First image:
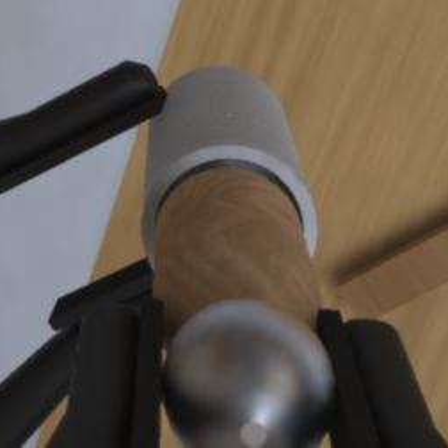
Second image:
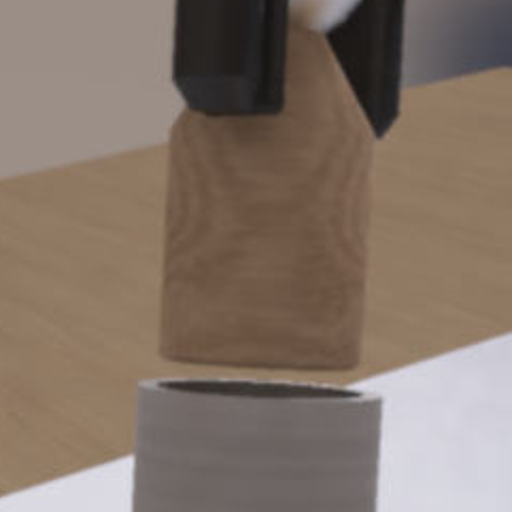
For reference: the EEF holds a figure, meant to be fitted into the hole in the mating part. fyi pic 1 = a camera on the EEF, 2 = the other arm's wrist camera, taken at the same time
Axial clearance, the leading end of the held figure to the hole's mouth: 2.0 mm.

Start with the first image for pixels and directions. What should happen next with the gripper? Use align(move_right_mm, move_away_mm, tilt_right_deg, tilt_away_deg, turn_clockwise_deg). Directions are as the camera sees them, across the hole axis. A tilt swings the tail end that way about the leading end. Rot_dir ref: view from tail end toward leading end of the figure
align(0.2, 0.1, 0, 0, 0)
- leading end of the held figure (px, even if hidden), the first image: (227, 236)
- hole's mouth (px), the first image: (228, 229)
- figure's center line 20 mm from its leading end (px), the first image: (238, 321)
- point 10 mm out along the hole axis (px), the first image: (233, 267)
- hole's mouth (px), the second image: (258, 389)
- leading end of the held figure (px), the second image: (258, 363)
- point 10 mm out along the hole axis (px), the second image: (265, 262)
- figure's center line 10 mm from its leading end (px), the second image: (265, 237)
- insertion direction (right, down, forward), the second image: [-0.04, 1.00, 0.07]
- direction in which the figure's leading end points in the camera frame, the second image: [-0.05, 1.00, 0.07]
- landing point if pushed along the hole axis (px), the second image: (257, 389)
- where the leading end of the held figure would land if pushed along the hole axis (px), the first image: (226, 229)

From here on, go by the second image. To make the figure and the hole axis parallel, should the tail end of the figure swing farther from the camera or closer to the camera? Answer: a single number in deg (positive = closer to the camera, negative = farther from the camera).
0
